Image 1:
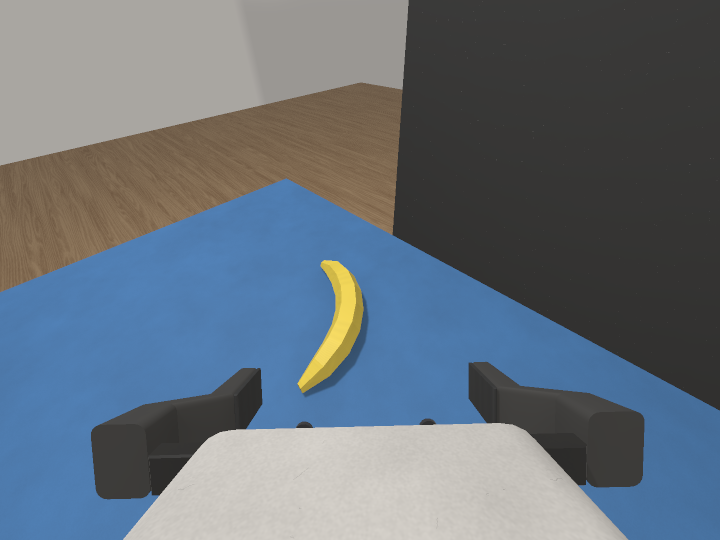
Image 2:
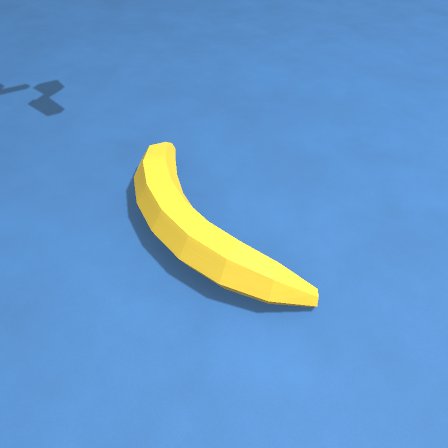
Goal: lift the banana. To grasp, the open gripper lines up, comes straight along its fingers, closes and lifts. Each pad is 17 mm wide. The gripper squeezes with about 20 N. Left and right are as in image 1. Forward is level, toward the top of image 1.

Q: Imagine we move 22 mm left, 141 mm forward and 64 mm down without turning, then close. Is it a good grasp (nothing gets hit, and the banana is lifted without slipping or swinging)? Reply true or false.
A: false
